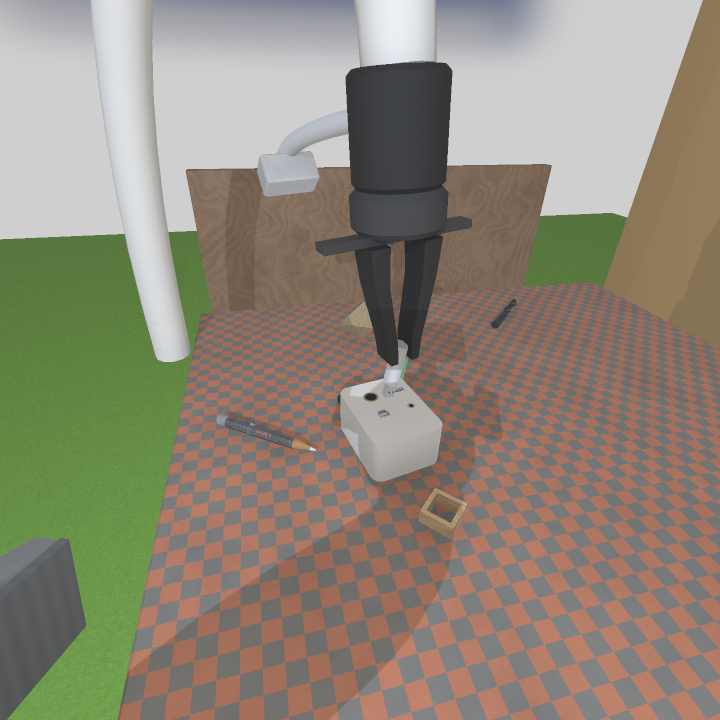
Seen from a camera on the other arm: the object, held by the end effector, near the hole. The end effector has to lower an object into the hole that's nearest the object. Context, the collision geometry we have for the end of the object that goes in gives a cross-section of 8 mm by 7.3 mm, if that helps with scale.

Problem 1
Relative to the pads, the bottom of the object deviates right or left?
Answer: Left
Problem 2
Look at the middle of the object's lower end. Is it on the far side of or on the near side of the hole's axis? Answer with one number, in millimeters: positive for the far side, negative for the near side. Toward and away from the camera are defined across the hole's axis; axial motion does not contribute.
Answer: +1.2
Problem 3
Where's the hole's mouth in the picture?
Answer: [383, 413]
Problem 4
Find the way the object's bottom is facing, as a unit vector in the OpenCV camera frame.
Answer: [-0.17, 0.83, 0.53]
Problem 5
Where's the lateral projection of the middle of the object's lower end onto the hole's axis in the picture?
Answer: [384, 395]
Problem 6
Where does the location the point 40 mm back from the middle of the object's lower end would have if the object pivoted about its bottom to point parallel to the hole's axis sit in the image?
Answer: [389, 352]
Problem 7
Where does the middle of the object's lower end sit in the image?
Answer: [387, 394]
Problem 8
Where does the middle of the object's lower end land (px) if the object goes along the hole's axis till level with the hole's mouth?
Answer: [386, 412]
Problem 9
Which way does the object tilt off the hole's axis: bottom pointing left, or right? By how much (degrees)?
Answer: Left, 9°
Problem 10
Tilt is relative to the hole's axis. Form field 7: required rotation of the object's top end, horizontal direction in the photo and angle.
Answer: Left, 9°
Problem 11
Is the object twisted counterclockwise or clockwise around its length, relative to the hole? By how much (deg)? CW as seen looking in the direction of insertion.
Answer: Unclear from this view: probably between 26° clockwise and 13° counterclockwise. A closer look or another angle would help.
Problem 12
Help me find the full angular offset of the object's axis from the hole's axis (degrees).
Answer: 9°
